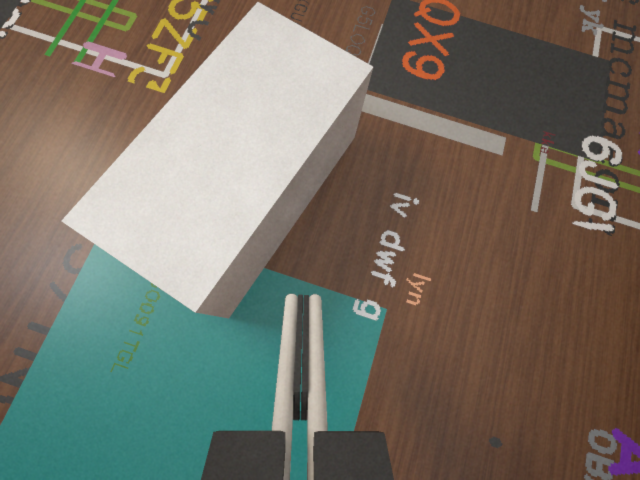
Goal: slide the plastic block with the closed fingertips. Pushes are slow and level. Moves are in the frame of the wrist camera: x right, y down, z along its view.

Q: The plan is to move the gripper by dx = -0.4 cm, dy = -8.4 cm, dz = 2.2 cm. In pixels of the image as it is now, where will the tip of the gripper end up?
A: (295, 95)

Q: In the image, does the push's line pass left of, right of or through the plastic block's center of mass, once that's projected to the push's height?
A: Right of it

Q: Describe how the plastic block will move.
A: It slides, and turns counterclockwise by about 20° (seen from above).

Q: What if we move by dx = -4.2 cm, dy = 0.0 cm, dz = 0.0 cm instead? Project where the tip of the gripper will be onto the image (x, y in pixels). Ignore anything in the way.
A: (185, 308)

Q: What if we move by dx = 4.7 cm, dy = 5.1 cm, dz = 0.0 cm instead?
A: (435, 452)

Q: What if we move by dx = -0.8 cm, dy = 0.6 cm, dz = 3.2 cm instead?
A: (289, 307)

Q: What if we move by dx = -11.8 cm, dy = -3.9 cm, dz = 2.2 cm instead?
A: (23, 202)
